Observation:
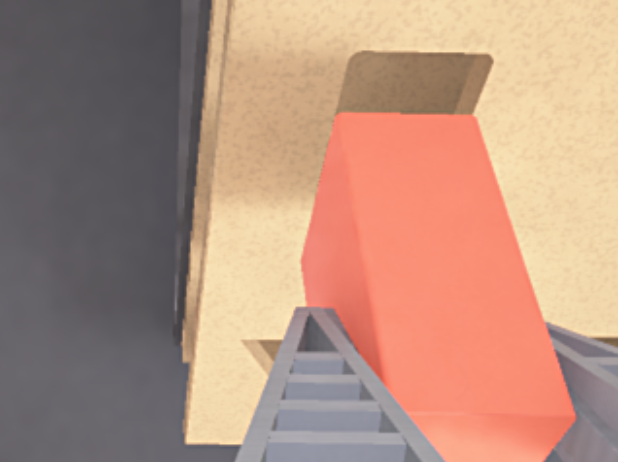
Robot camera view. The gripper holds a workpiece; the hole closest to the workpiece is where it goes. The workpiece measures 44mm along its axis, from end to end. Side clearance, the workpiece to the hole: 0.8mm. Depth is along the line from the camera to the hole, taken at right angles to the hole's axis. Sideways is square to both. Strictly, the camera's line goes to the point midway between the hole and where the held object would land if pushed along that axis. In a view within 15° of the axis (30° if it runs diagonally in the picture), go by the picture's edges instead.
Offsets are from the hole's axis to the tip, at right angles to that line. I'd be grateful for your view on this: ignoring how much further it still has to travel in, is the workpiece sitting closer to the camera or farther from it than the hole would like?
closer

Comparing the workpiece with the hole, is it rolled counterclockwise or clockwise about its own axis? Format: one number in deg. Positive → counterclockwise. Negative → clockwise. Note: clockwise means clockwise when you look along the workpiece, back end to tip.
0
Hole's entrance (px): [395, 140]
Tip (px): [380, 196]
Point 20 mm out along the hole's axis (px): [419, 240]
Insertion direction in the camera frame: [0.00, -0.81, 0.58]

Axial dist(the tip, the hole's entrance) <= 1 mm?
No
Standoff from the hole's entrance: 12 mm
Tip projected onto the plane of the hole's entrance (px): [368, 138]
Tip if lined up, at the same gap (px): [409, 198]
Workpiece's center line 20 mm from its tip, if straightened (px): [405, 309]
